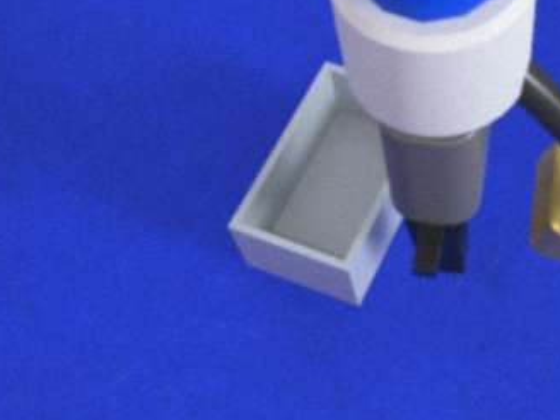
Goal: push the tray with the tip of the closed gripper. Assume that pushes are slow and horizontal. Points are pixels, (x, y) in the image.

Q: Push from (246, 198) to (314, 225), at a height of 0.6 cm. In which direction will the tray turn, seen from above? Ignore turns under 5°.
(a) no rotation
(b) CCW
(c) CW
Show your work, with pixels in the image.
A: In the image, it goes mostly right.
The center of mass is at (343, 185). Projected to the push's height, it's at (345, 195).
The push's line passes below the center of mass.
Pushing right, below the center of mass, turns it counterclockwise.
Answer: b
